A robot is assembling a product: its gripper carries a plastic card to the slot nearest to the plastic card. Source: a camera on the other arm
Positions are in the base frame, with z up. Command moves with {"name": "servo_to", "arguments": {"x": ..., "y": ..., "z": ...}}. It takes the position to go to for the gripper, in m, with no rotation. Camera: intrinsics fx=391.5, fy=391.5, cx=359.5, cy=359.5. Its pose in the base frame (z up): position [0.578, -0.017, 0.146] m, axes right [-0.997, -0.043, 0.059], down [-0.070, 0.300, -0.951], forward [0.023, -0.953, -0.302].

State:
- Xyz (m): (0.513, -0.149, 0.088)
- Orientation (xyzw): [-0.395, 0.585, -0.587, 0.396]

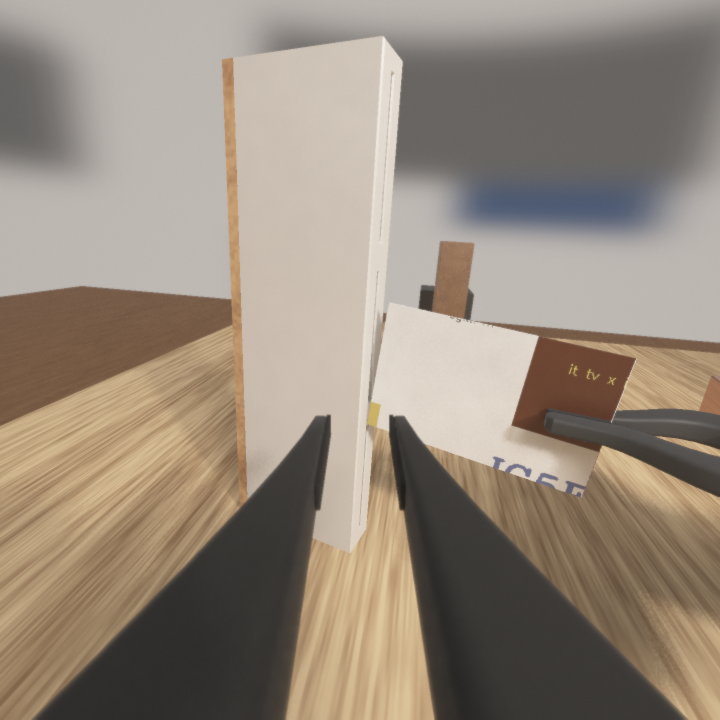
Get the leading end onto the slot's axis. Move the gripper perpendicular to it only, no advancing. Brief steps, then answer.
Now at (0.513, -0.149, 0.088)
Move by (-0.001, -0.001, 0.010)
x: 0.513 - 0.001 = 0.512
y: -0.149 - 0.001 = -0.150
z: 0.088 + 0.010 = 0.098
So: {"name": "servo_to", "arguments": {"x": 0.512, "y": -0.150, "z": 0.098}}
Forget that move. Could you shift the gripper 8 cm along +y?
{"name": "servo_to", "arguments": {"x": 0.513, "y": -0.069, "z": 0.088}}
